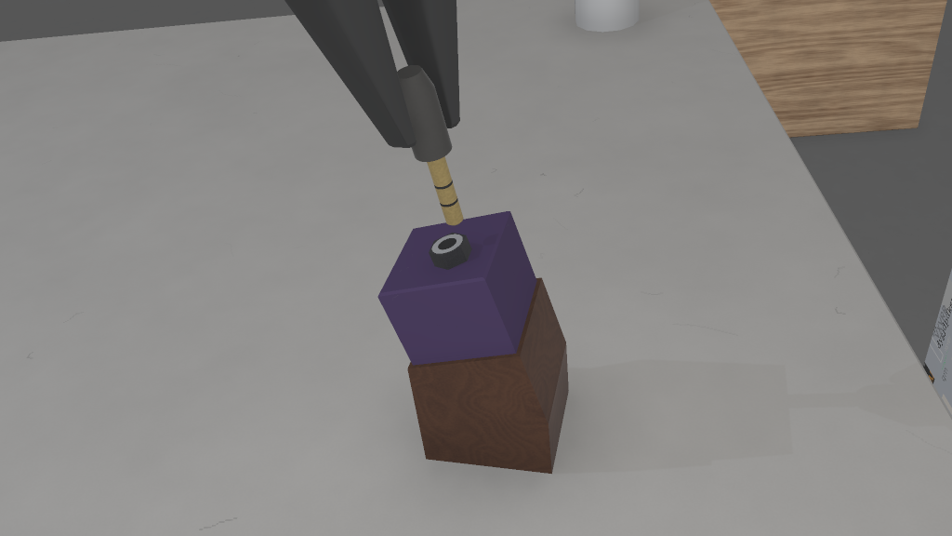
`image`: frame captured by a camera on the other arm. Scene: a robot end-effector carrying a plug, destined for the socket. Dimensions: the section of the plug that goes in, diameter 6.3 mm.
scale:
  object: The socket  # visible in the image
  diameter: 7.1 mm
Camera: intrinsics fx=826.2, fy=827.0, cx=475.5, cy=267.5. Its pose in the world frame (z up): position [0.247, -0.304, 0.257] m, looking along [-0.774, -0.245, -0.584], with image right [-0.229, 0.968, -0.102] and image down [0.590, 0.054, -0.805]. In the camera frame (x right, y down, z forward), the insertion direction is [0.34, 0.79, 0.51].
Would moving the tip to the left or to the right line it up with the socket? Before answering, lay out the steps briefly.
Tip at (455, 221), socket at (447, 243)
Gap along the axis ≈ 5.4 mm
Pushed straight in, it lands at (460, 234)
Its miss has a component of 16.1 px to the right
Scale that way ≈ 2.83 px/mm
Offset = 16.1 / 2.83 = 5.7 mm
Answer: left

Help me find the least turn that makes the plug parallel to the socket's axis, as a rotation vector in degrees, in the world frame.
[8, -6, -1]

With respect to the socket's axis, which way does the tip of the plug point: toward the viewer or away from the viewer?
away

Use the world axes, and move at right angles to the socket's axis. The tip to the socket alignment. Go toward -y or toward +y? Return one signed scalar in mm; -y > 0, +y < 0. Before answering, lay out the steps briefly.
Move to the right ≈ -5.7 mm, along [-0.45, 0.86, 0.22]
Move away from the viewer ≈ -2.7 mm, along [-0.89, -0.44, -0.11]
y: -5.7 × 0.86 + -2.7 × -0.44 = -3.7 mm
Answer: 3.7

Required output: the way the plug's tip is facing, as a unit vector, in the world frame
[-0.10, 0.11, -0.99]

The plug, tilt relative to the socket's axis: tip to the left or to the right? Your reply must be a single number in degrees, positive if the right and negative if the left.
-5

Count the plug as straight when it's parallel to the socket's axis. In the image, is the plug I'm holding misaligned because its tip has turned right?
No

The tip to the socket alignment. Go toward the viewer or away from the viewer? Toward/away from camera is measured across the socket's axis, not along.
toward

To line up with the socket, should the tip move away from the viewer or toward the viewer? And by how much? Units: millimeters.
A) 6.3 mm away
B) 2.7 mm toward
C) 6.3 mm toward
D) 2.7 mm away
B

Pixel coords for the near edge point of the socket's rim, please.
(449, 248)

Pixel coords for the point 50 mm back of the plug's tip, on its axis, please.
(416, 97)

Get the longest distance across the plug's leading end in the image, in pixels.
13 px

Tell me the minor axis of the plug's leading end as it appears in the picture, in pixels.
7 px

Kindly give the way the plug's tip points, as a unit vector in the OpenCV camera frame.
[0.23, 0.74, 0.63]

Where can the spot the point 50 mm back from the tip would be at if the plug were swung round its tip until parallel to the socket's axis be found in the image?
(400, 93)

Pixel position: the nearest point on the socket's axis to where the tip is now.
(441, 231)
